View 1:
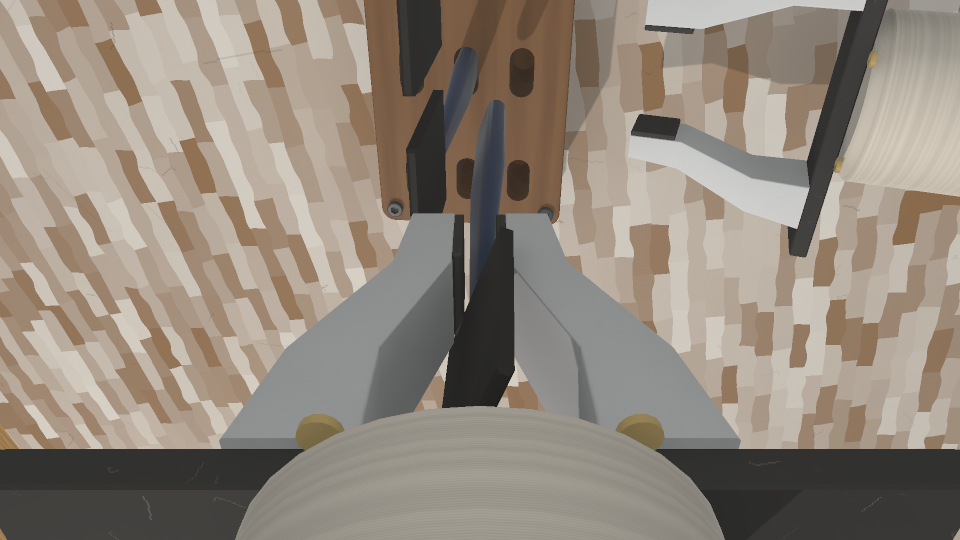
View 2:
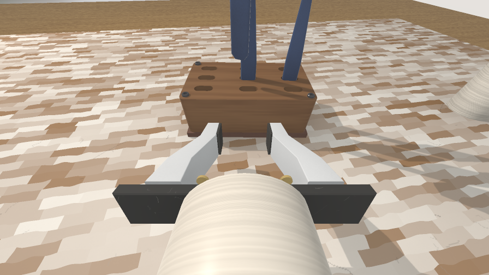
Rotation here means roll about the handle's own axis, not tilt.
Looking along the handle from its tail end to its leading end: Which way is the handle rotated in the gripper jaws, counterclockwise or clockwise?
Clockwise
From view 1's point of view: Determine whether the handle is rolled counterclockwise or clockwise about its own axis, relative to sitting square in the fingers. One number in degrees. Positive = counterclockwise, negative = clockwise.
-19
